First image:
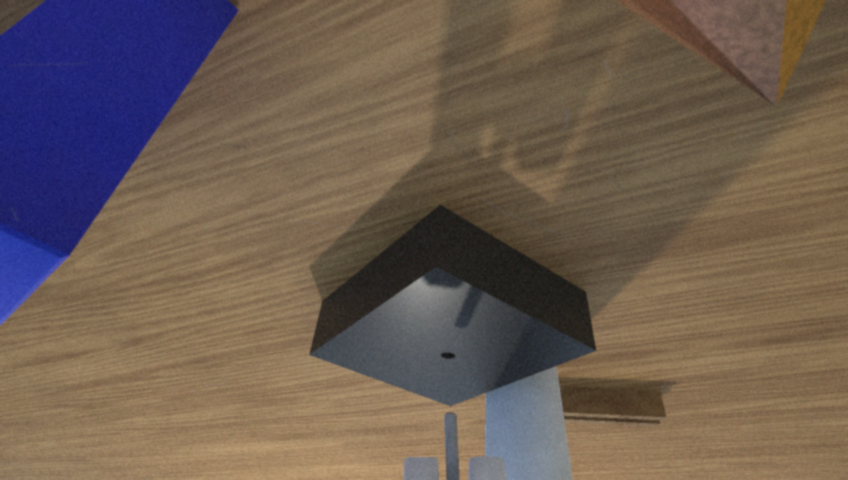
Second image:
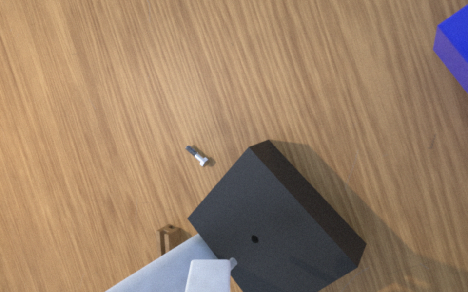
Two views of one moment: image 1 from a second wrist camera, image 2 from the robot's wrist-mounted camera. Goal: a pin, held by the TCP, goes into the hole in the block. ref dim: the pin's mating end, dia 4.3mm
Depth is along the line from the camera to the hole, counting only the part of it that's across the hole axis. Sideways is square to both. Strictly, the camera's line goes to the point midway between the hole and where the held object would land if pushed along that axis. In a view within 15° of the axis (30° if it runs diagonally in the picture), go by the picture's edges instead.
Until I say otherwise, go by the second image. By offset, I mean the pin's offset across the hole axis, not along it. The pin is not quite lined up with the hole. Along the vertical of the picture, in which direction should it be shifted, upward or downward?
Upward

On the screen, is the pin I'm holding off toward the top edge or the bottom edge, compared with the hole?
bottom

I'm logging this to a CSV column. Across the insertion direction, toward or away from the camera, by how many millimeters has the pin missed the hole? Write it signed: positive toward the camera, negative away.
-1

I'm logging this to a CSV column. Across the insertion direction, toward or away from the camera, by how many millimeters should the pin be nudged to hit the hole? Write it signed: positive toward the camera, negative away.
1
